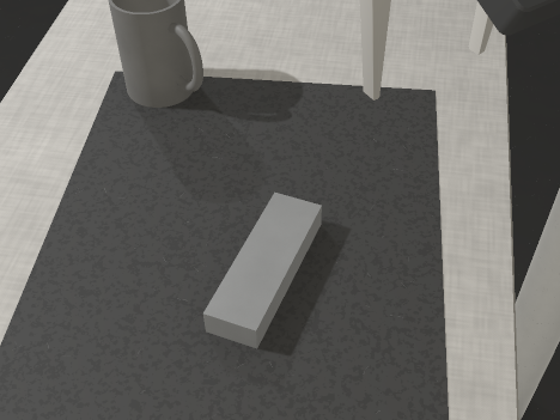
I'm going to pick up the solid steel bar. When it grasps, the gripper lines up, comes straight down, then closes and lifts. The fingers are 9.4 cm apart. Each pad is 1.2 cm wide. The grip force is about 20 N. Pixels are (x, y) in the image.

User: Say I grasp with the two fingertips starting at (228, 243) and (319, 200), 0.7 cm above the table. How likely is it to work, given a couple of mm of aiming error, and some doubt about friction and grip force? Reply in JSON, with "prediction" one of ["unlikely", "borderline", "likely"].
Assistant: {"prediction": "unlikely"}
